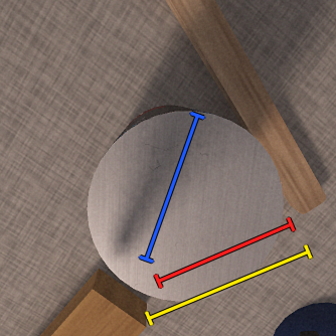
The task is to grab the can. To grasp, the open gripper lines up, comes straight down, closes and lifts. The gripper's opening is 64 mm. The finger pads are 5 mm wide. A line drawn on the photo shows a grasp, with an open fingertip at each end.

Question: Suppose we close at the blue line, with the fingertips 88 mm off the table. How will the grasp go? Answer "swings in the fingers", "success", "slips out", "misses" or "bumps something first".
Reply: bumps something first
